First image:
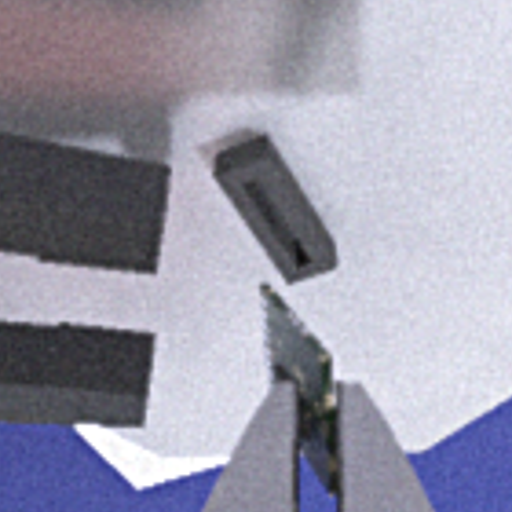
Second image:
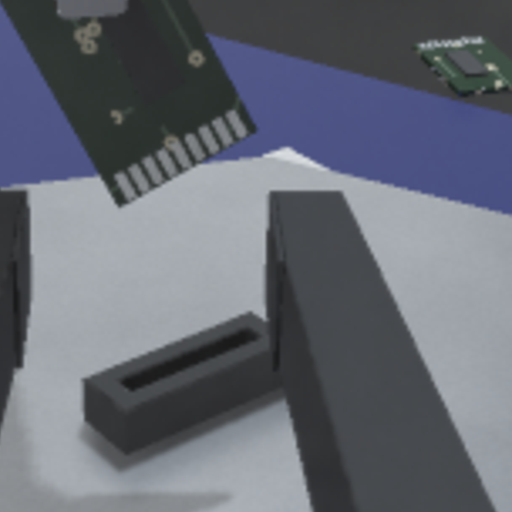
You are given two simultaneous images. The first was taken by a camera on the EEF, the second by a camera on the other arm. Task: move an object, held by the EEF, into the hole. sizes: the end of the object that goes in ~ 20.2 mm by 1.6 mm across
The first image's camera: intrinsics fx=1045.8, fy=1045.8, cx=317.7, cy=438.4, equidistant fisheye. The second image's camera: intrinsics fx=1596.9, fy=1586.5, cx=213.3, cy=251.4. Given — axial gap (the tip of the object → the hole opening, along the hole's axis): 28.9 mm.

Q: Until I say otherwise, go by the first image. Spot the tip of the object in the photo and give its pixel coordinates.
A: (268, 344)

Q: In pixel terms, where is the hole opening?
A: (277, 225)

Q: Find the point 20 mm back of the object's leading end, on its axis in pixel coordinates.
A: (304, 393)

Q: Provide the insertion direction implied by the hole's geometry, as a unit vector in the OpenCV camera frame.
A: [0.00, -0.79, 0.61]

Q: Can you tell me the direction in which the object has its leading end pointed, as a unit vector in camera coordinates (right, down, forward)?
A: [-0.29, -0.42, 0.86]

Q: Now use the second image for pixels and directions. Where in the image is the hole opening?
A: (191, 357)

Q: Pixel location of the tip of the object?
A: (188, 169)

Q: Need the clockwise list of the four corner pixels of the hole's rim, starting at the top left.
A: (118, 379), (246, 327), (260, 336), (131, 390)

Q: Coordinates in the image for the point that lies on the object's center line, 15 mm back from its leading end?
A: (130, 66)

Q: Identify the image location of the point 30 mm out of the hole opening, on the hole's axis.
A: (188, 159)

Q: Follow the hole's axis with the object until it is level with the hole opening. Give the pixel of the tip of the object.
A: (190, 360)

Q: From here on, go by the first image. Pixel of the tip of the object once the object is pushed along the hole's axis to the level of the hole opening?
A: (274, 224)

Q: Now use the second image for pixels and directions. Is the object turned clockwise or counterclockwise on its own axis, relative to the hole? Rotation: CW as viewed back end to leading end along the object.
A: clockwise

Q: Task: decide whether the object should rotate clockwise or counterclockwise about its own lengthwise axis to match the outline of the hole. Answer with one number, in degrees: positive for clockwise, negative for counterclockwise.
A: -25

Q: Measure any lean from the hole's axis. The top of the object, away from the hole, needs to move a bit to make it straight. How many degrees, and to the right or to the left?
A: 28° to the right

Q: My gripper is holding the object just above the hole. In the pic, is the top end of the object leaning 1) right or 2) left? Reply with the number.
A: 2

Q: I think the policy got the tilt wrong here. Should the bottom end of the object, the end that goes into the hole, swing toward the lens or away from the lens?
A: away

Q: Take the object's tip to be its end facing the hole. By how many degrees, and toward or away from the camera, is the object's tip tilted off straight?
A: 14 degrees, toward the camera.
